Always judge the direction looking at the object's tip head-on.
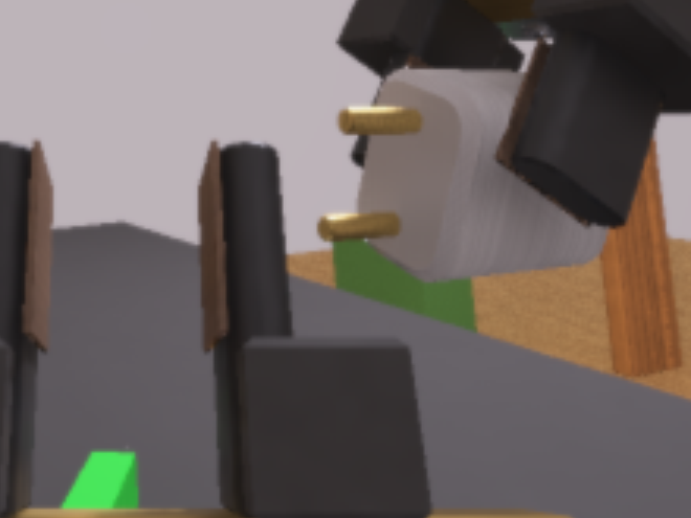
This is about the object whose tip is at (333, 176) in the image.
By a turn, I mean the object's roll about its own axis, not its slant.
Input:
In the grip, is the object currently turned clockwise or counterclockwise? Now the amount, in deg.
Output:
Clockwise, 20°

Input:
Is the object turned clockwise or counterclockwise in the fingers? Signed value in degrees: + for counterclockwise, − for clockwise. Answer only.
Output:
-20
